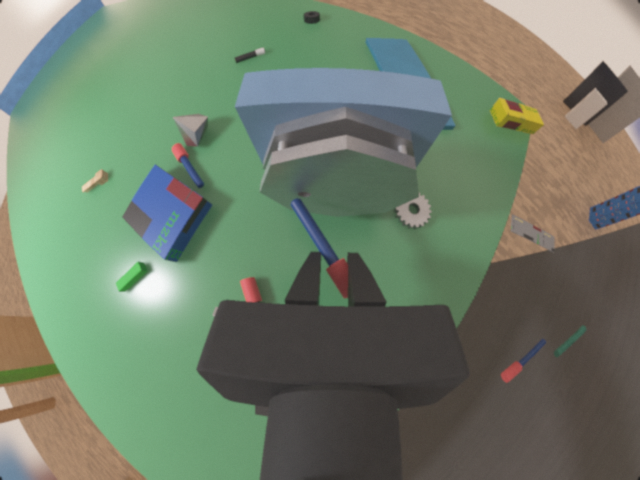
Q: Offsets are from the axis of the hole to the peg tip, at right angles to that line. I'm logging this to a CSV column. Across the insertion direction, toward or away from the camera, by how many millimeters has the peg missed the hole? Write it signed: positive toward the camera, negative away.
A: -4
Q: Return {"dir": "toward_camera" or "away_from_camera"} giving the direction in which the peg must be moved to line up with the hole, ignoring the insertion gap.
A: {"dir": "toward_camera"}
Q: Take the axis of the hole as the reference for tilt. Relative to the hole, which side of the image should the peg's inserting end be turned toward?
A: Right
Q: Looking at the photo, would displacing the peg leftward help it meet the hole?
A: No
